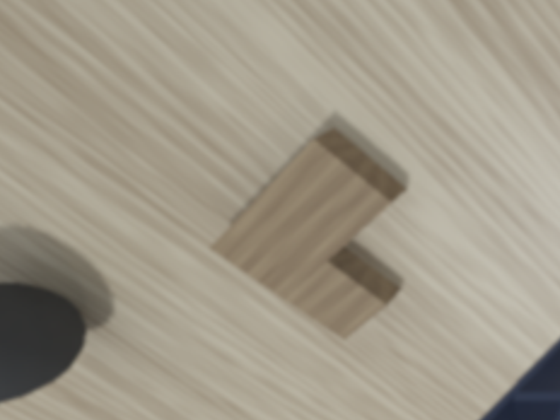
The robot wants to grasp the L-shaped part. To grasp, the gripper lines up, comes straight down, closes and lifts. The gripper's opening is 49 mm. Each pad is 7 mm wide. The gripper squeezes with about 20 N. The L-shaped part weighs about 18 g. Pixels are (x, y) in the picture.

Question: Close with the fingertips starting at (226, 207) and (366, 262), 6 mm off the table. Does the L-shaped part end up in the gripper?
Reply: Yes
